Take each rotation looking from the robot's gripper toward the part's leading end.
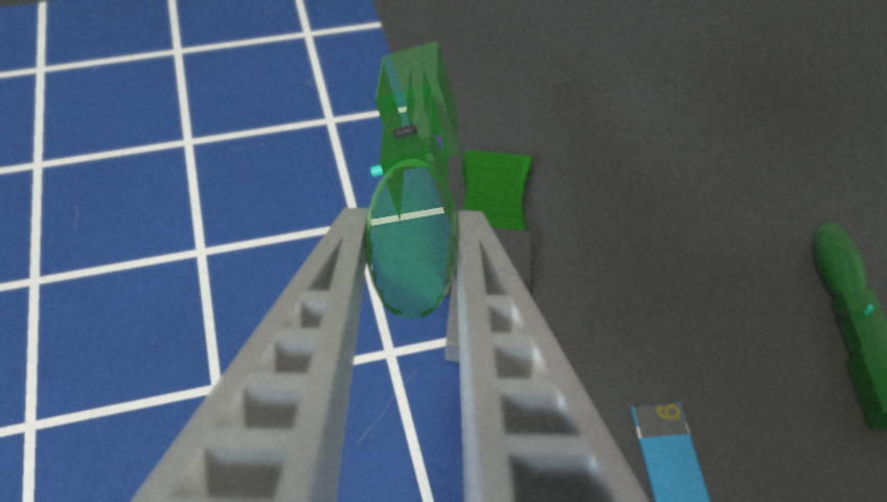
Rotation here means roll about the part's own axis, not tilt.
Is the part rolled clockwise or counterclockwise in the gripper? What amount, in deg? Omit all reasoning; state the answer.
Counterclockwise, 18°
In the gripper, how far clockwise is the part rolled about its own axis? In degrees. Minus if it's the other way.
-18
